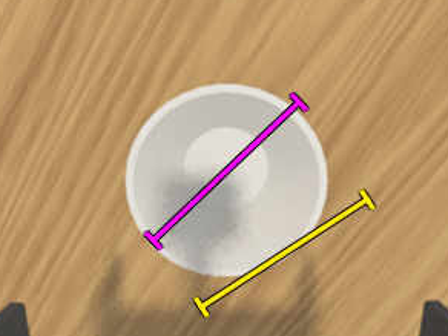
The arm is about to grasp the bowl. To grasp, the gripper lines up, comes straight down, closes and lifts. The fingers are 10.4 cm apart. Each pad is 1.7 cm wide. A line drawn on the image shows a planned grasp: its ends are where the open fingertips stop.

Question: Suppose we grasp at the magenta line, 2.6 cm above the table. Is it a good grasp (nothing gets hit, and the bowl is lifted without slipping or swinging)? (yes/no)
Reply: yes
